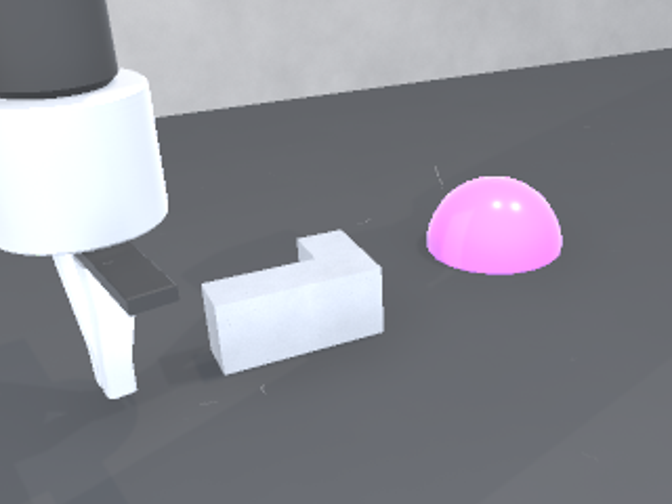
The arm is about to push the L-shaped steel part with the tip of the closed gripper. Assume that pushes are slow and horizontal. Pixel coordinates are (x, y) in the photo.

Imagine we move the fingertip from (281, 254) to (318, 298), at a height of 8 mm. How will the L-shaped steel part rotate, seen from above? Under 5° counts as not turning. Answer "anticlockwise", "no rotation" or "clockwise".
clockwise
